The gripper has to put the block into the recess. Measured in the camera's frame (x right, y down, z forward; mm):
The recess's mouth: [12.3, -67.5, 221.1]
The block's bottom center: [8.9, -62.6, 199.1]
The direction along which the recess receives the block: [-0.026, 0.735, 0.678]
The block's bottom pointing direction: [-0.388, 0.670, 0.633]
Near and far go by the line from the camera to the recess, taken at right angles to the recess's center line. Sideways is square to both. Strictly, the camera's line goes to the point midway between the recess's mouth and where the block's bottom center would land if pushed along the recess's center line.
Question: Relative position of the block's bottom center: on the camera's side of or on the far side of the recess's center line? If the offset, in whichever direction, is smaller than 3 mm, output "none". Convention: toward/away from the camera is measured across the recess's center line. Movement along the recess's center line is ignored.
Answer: Camera's side
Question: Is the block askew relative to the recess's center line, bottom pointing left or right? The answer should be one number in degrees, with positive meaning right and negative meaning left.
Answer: -21
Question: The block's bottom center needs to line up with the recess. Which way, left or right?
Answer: Right
